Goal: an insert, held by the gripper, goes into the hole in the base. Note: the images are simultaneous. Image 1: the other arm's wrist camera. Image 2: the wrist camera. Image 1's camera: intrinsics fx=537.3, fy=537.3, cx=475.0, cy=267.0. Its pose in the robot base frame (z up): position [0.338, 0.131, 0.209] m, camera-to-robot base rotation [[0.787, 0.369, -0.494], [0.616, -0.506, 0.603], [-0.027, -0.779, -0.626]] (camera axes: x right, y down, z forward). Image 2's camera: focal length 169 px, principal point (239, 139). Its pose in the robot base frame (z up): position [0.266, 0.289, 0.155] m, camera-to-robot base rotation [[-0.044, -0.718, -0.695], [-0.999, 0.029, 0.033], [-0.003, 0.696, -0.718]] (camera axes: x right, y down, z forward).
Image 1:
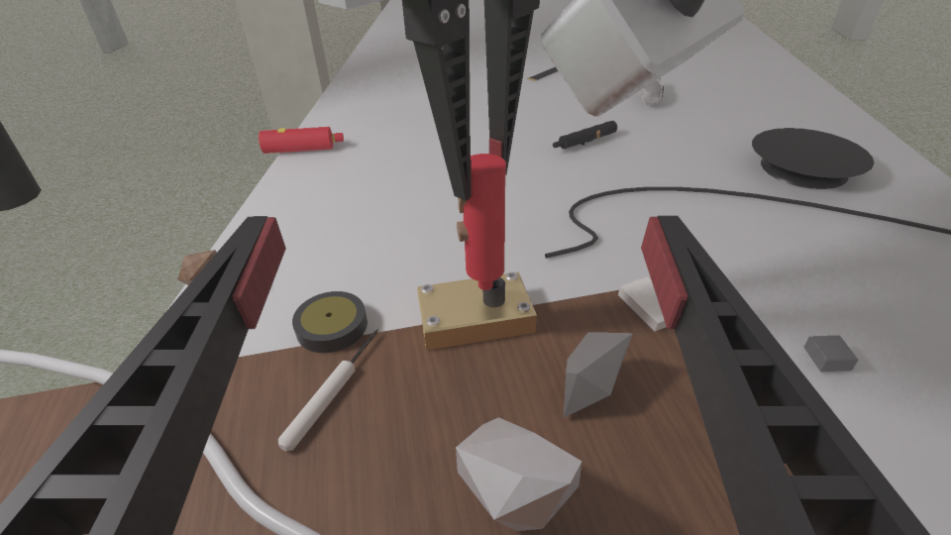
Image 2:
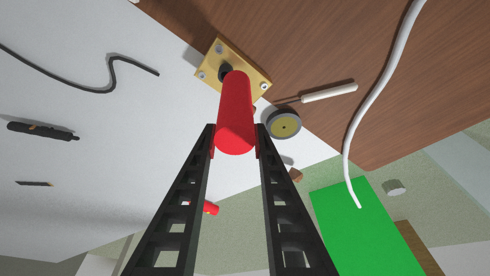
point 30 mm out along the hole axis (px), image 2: (222, 96)
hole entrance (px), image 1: (493, 283)
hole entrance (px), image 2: (225, 76)
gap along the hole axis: 5.6 mm
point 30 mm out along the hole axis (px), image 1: (493, 236)
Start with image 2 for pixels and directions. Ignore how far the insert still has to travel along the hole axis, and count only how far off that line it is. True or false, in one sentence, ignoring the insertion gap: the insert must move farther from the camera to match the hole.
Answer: True, it must move farther from the camera.
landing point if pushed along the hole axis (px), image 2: (236, 74)
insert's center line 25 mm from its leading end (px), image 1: (484, 245)
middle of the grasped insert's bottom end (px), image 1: (485, 285)
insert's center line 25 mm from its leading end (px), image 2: (236, 94)
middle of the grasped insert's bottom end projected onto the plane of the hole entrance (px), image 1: (485, 293)
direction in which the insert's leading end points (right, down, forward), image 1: [0.03, 0.78, 0.63]
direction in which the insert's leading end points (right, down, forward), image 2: [0.00, -0.70, 0.72]
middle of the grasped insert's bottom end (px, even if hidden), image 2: (236, 77)
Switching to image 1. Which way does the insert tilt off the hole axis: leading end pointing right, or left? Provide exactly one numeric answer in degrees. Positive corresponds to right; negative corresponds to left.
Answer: 0
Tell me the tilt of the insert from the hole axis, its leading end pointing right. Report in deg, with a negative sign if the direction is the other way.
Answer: 0
